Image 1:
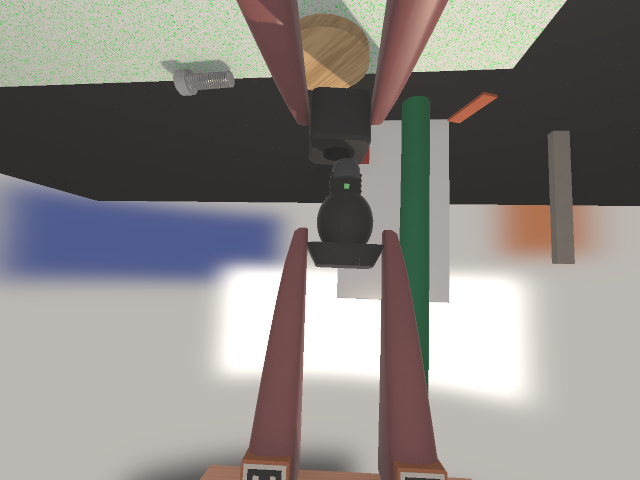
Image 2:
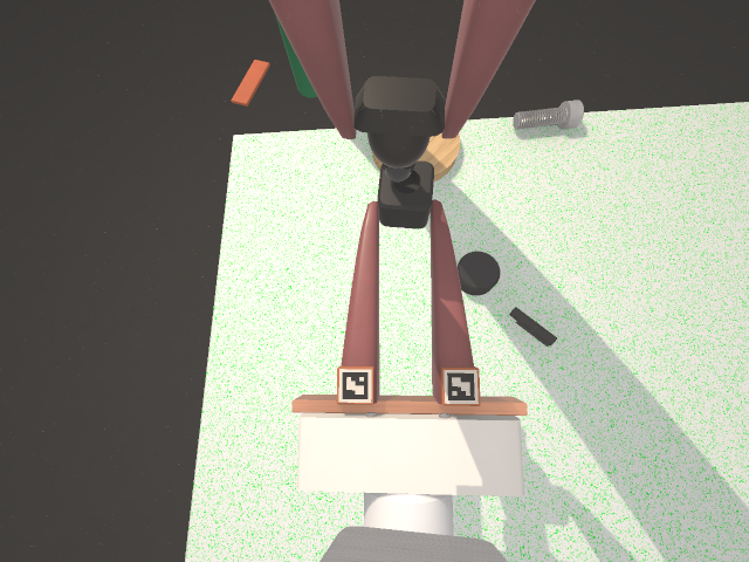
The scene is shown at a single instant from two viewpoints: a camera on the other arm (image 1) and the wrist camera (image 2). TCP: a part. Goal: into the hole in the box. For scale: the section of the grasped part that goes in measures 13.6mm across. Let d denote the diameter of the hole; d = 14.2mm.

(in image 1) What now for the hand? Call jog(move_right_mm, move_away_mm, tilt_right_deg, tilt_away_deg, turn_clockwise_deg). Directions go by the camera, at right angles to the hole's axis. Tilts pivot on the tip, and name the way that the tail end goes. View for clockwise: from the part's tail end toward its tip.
jog(-4.6, -3.1, 0, 0, 0)

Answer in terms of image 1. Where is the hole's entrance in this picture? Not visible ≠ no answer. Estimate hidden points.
(336, 154)

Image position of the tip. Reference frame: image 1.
(346, 162)

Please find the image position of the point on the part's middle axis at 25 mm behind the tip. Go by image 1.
(345, 211)

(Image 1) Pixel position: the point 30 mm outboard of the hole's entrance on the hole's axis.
(335, 214)

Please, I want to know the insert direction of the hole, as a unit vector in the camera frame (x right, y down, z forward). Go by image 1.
[0.03, -0.99, 0.17]

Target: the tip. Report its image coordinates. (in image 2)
(398, 172)

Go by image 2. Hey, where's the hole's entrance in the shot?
(407, 181)

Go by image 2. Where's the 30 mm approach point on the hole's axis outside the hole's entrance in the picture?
(409, 143)

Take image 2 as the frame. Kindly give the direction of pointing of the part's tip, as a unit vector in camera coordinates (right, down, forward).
[0.05, 0.23, 0.97]

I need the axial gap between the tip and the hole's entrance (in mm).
3

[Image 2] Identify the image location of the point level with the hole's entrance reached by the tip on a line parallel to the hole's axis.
(397, 176)

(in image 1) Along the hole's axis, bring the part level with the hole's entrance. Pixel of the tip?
(346, 157)

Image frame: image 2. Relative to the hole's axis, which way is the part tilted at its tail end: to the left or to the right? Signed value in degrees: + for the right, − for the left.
0
